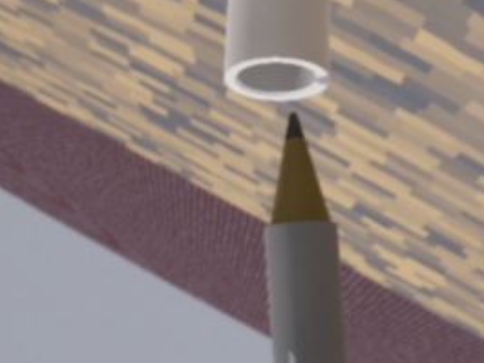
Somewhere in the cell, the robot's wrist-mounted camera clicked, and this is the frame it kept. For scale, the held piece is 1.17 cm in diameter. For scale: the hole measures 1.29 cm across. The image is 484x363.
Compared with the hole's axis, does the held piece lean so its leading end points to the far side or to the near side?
near side
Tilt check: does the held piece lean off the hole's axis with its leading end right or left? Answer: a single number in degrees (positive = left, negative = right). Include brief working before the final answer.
Leading end at [293, 112]
30 mm back along its center line: [305, 297]
If it were straight, that would be at [291, 296]
The difference has a component of 14.4 px right
At about 6.43 px/mm, that's 14.4 / 6.43 = 2.2 mm
Its back end leans asin(2.2 / 30) = 4° that way, so its leading end points left
So: 4
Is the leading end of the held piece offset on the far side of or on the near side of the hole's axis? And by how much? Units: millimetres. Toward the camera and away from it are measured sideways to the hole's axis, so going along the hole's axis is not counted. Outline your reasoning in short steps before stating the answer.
Leading end at [293, 112], hole at [276, 80]
Gap along the axis ≈ 5.0 mm
Pushed straight in, it lands at [293, 85]
Its miss has a component of 4.8 px to the far side
Scale that way ≈ 2.42 px/mm
Offset = 4.8 / 2.42 = 2.0 mm
So: far side, 2.0 mm
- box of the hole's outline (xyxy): [237, 63, 316, 95]
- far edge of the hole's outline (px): [277, 95]
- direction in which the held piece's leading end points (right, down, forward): [-0.07, -1.00, 0.07]
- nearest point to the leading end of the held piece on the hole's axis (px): [276, 108]
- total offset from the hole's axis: 3.4 mm
